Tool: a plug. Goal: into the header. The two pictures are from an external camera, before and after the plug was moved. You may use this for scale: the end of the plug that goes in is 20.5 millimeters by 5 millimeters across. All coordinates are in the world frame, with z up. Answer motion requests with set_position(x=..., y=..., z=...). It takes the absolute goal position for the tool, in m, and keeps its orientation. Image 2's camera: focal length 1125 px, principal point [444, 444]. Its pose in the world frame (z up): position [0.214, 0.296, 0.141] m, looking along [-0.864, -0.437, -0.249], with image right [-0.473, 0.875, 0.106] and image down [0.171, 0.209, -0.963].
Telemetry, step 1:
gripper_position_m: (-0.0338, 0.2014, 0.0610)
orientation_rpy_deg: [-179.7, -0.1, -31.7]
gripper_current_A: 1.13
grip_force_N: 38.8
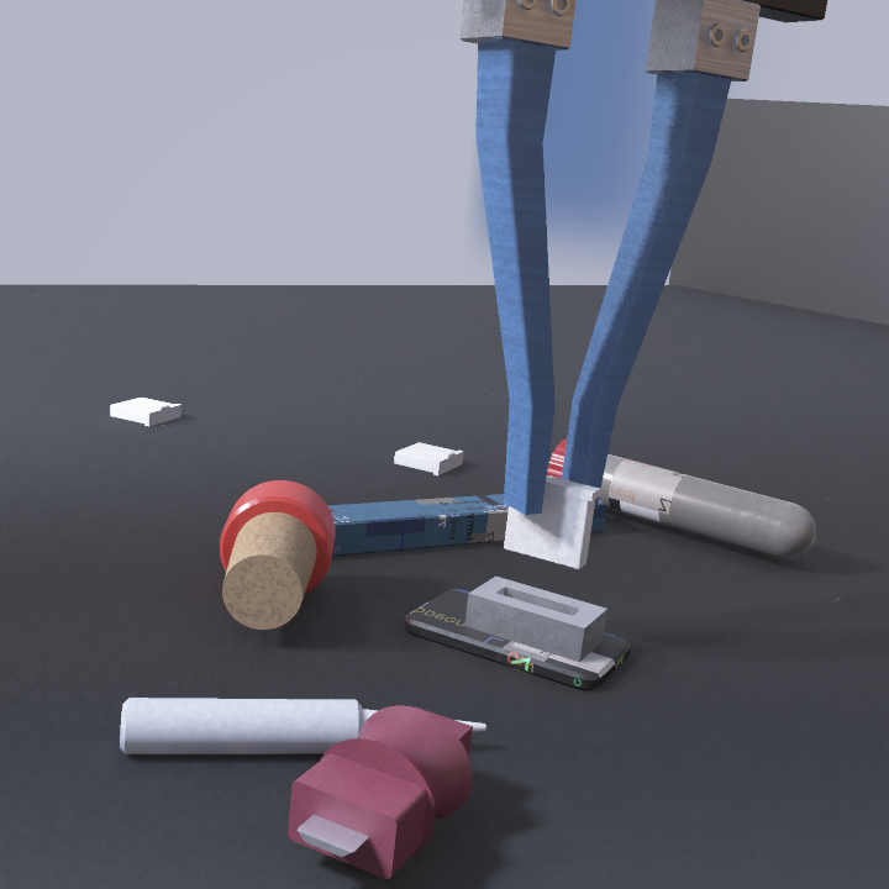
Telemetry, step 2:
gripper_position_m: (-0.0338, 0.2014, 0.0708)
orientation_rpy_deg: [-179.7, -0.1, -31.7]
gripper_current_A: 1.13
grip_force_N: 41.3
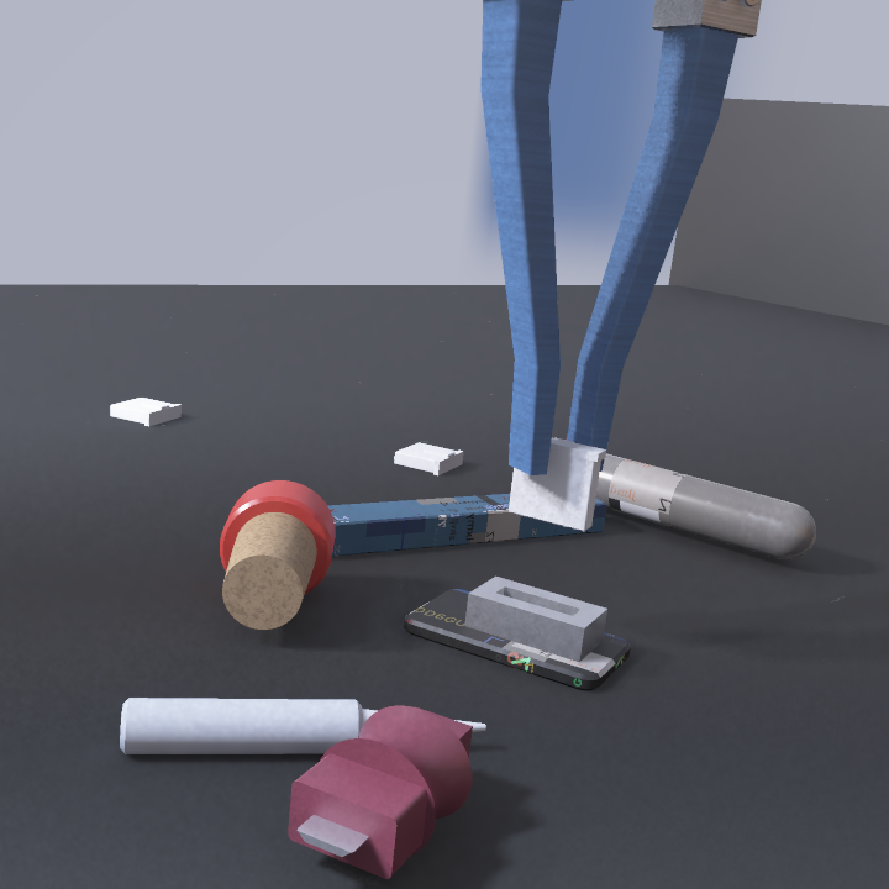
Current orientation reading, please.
[-179.7, -0.1, -31.7]
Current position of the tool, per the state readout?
(-0.0338, 0.2014, 0.0708)
